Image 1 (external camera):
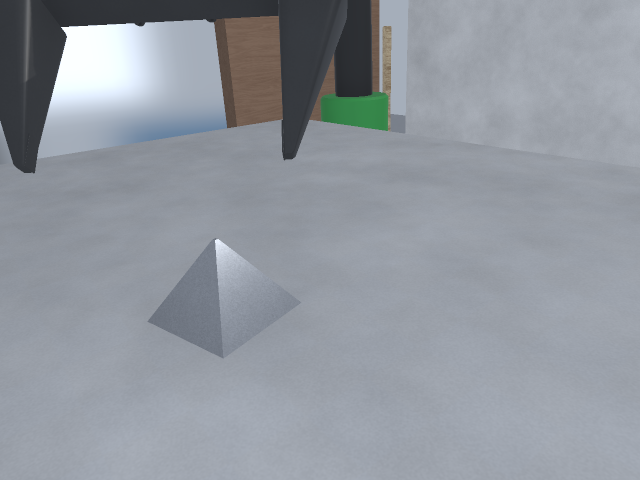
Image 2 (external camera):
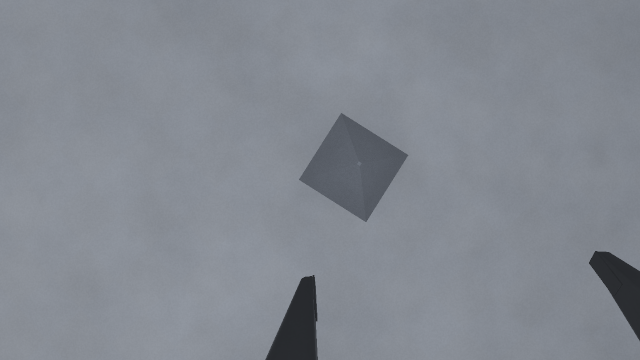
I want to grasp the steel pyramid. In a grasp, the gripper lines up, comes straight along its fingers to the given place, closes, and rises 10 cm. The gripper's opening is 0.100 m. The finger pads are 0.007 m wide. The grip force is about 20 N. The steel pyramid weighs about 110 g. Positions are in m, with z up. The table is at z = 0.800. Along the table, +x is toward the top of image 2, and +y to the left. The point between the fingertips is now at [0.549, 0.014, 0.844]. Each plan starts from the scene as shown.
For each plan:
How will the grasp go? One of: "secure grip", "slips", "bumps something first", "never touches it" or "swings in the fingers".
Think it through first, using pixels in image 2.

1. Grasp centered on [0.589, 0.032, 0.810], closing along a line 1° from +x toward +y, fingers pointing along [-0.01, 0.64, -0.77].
Open fingertips: [385, 54] and [389, 277]
Their height above the table: 0.010 m
Way in: clear.
The fingers overlap it by 0.002 m from their tips.
They meet a corner or a slope.
That's too steep for friction to hold.
Answer: slips

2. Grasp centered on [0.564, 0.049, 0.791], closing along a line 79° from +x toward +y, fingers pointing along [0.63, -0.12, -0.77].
Open fingertips: [247, 198] and [446, 236]
Their height above the table: -0.009 m
Way in: a finger hits the table at [448, 261].
Answer: bumps something first
